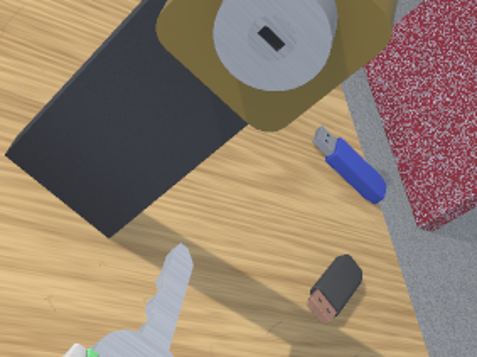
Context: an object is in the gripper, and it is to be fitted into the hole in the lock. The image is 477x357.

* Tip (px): (180, 248)
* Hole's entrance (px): (271, 38)
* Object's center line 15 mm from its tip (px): (164, 301)
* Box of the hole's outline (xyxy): [257, 24, 285, 52]
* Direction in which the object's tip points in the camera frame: [0.23, -0.73, 0.65]
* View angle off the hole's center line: 30°
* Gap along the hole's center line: 80.1 mm
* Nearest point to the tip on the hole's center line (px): (199, 237)
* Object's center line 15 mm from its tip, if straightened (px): (161, 299)
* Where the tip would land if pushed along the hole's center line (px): (255, 49)
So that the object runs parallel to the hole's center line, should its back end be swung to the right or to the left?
Left
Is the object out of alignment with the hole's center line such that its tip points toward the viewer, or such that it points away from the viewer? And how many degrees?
1° toward
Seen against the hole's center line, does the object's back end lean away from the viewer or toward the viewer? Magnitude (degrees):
1° away
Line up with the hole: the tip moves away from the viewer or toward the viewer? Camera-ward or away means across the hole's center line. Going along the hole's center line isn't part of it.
Toward
